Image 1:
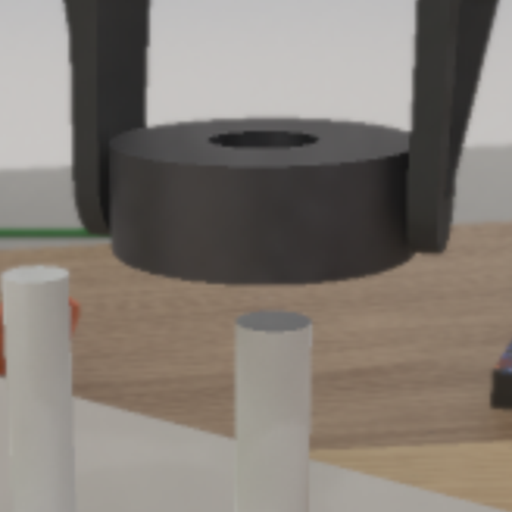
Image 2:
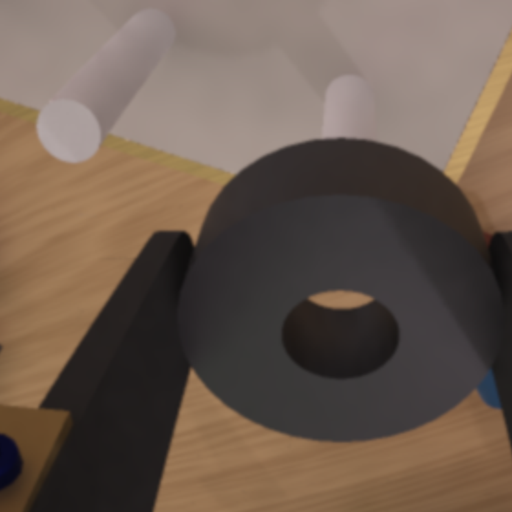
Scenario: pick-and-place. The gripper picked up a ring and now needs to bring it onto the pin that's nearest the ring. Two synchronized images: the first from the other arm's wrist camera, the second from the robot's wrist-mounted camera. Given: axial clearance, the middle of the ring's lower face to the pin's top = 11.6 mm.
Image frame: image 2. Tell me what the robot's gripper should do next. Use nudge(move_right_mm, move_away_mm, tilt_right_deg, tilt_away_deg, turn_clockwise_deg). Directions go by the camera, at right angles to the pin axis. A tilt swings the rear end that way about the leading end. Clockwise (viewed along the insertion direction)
nudge(1.5, -1.2, 0, 0, 0)
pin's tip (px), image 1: [273, 321]
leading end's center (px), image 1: [262, 248]
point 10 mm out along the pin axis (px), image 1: [273, 257]
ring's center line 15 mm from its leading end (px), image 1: [263, 148]
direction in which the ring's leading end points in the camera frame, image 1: [0.02, 0.96, 0.29]
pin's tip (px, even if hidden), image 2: [350, 222]
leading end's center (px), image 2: [341, 268]
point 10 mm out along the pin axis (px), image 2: [350, 256]
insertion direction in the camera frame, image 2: [0.00, -0.49, 0.87]
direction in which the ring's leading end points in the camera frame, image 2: [0.00, -0.48, 0.87]
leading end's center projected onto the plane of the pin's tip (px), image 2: [341, 228]
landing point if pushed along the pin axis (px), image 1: [261, 322]
